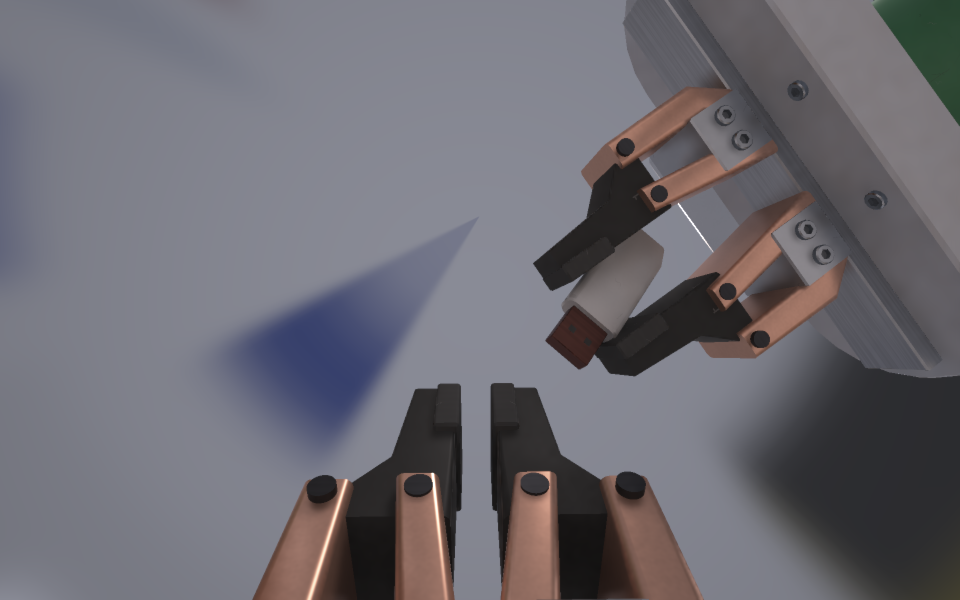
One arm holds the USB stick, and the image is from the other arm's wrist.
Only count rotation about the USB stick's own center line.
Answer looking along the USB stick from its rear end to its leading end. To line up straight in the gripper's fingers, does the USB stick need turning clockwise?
no
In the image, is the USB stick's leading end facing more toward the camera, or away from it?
toward
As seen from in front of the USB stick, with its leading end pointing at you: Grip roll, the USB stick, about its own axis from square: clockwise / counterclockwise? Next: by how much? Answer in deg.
7.4° counterclockwise
